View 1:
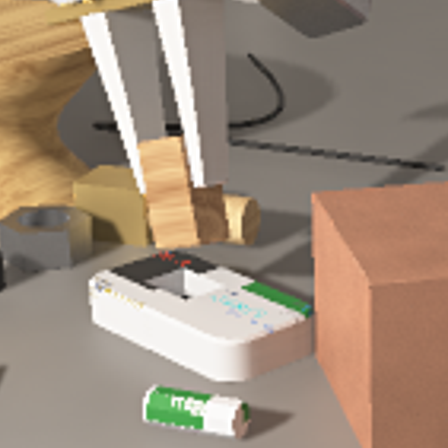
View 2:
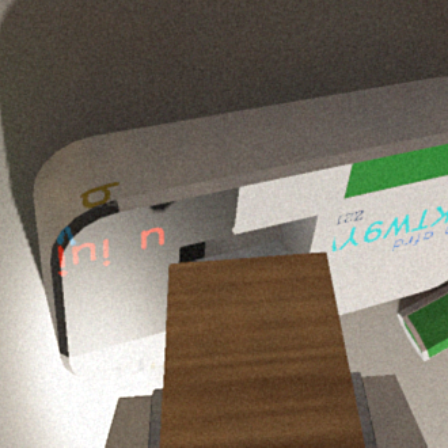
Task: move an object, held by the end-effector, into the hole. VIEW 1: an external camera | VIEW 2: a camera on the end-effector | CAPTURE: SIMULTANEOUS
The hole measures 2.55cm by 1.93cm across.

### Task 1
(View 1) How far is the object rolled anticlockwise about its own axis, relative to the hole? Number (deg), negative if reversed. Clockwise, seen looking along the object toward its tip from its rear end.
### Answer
7.2
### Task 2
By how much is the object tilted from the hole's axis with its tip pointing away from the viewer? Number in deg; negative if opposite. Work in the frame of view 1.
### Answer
-19.0
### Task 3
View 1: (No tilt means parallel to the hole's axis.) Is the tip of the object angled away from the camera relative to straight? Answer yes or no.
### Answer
no
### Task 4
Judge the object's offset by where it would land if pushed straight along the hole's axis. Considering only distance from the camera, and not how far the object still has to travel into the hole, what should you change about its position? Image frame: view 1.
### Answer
Move it closer to the camera
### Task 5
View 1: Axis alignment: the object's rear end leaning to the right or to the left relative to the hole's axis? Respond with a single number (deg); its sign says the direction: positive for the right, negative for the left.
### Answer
-6.6
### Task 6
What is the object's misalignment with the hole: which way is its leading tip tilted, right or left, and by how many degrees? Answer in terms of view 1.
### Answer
Right, 6.6 degrees
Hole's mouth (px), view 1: [184, 283]
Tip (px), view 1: [194, 245]
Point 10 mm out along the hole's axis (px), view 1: [183, 259]
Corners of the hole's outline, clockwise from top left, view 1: [143, 281], [183, 268], [225, 286], [185, 300]
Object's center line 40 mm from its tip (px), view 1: [175, 143]
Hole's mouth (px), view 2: [246, 267]
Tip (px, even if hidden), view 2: [250, 293]
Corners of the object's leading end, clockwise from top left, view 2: [177, 263], [317, 252], [317, 320], [187, 330]
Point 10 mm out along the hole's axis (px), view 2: [267, 311]
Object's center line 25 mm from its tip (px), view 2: [260, 434]
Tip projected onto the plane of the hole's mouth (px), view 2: [224, 237]
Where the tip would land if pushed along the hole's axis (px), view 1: [195, 273]
